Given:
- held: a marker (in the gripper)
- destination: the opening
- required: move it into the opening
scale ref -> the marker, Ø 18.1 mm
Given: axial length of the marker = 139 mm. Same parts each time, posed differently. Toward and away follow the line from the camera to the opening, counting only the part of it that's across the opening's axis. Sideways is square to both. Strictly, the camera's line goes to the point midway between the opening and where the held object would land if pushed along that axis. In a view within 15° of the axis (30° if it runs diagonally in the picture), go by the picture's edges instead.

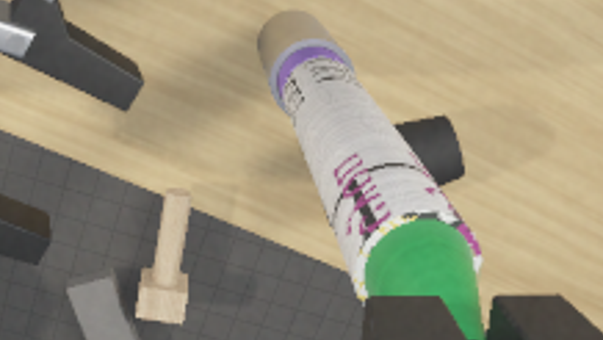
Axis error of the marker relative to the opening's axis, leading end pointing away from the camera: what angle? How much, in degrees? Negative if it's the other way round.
0
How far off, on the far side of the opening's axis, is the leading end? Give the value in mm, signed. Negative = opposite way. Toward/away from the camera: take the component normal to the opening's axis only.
-0.3
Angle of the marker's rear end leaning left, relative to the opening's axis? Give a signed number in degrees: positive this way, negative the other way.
0
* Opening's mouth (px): (313, 81)
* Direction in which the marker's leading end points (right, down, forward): [-0.01, -0.41, 0.91]

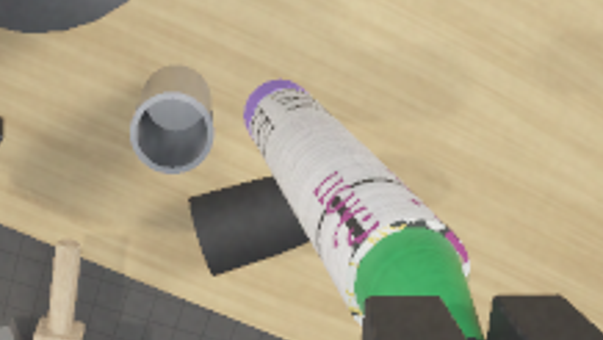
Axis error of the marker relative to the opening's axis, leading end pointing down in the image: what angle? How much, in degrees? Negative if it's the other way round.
0
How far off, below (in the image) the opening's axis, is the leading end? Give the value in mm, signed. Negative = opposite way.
-6.5
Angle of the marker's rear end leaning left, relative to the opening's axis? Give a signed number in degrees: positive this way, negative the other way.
-4
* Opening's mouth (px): (172, 133)
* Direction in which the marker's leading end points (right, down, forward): [-0.07, -0.35, 0.93]

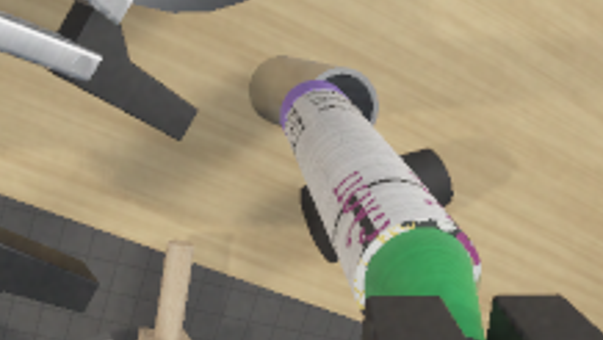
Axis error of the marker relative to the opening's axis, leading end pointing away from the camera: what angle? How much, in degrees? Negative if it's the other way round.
+11
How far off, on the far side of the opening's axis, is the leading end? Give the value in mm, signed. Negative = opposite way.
-8.9
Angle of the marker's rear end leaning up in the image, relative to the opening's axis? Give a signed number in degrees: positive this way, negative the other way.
-8
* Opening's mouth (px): (341, 108)
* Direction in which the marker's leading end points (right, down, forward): [0.00, -0.35, 0.94]

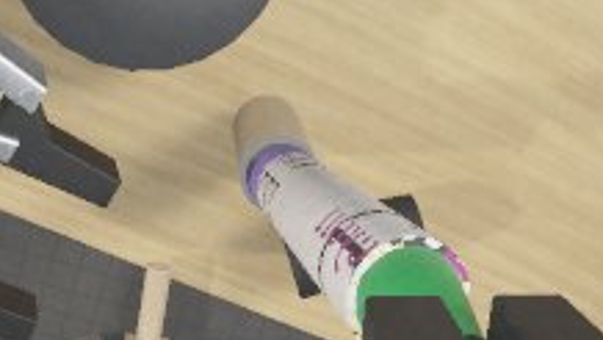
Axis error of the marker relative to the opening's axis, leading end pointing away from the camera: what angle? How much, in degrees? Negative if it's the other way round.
+9
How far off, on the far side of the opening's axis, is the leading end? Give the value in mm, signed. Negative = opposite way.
-1.8
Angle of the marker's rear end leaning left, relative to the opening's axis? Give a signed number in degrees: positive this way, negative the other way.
-6
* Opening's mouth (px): (280, 176)
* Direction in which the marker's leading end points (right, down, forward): [-0.06, -0.22, 0.97]

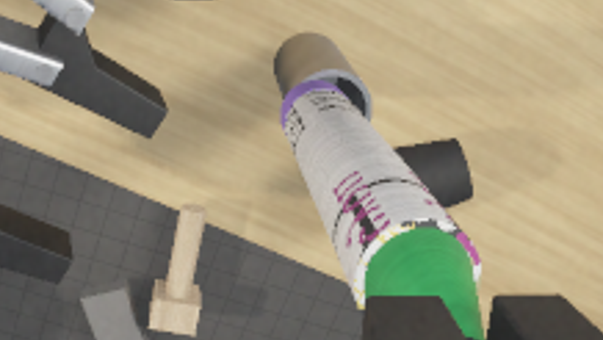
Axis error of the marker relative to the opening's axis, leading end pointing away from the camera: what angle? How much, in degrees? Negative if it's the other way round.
+5
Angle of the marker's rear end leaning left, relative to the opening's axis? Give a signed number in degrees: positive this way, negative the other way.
-2
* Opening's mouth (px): (331, 110)
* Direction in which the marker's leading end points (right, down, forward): [0.00, -0.35, 0.94]

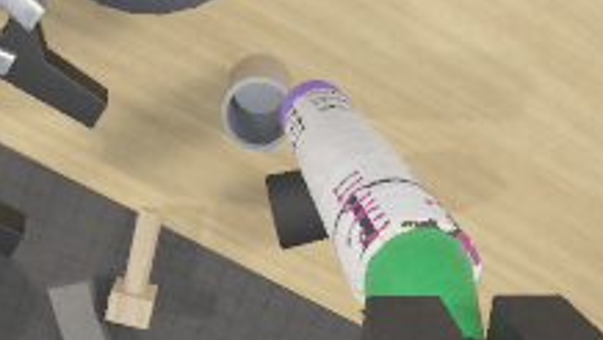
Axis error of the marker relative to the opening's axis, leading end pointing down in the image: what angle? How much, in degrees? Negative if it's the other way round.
0
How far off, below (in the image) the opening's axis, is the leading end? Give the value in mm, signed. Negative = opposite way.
-6.4
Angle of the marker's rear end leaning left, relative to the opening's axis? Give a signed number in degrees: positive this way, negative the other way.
-5
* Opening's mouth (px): (258, 114)
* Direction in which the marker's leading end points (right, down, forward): [0.00, -0.35, 0.94]

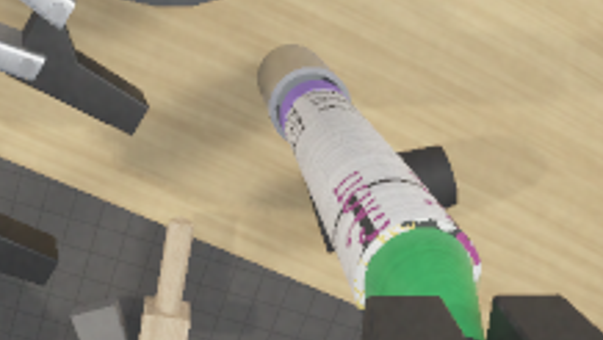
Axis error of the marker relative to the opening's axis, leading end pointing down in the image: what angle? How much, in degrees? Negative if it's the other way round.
0
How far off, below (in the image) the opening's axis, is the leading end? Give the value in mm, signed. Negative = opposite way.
0.0
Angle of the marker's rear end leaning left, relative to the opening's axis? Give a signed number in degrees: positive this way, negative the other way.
0
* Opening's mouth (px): (310, 108)
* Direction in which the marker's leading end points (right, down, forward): [0.00, -0.35, 0.94]

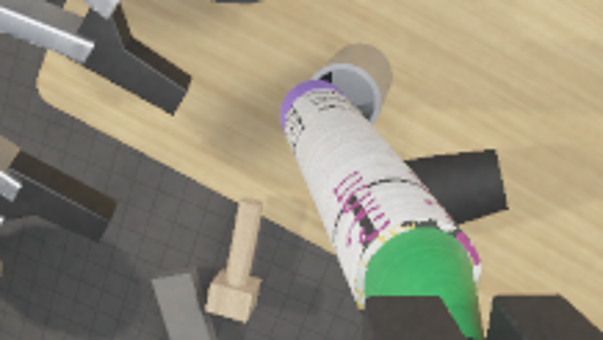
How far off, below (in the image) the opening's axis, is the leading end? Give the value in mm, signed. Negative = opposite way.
-1.2
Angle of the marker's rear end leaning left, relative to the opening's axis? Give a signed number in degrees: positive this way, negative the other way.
-17
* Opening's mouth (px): (342, 101)
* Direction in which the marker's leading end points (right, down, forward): [0.00, -0.35, 0.94]
